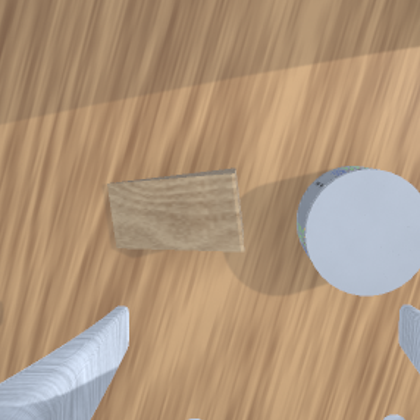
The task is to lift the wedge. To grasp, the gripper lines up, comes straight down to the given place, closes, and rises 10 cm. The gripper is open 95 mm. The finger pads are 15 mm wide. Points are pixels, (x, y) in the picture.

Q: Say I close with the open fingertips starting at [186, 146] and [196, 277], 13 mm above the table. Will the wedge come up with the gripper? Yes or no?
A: Yes
